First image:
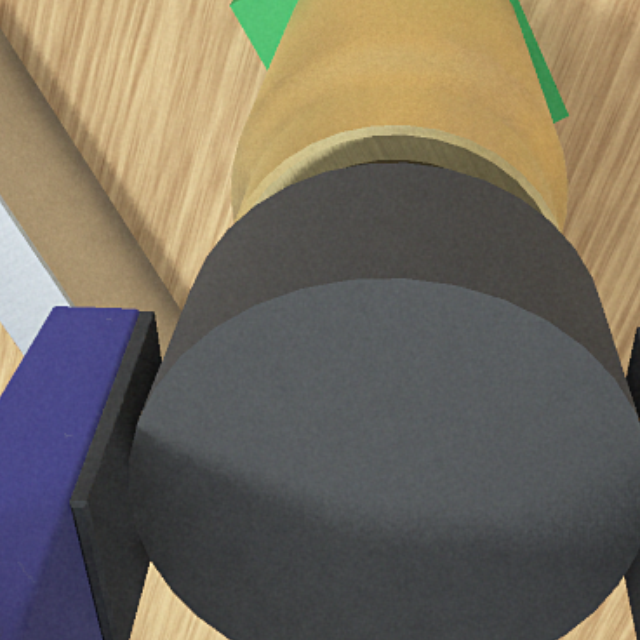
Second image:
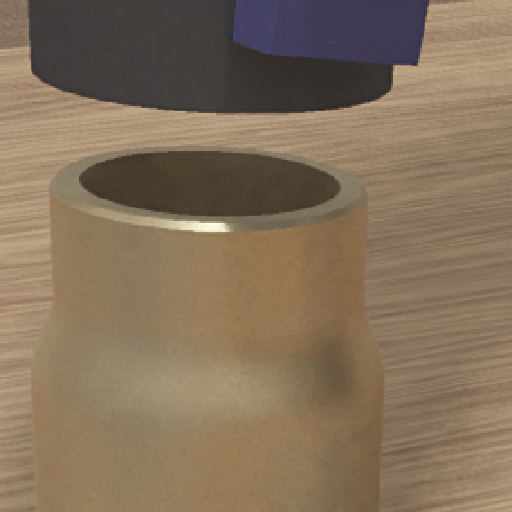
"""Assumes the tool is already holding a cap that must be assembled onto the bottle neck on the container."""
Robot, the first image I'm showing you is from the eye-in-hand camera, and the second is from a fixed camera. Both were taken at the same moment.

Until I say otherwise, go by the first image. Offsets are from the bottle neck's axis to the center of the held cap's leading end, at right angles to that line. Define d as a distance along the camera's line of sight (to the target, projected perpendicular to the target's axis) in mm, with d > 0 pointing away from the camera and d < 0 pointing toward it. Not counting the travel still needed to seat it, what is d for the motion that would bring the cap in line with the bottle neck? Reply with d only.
-1

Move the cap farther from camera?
No
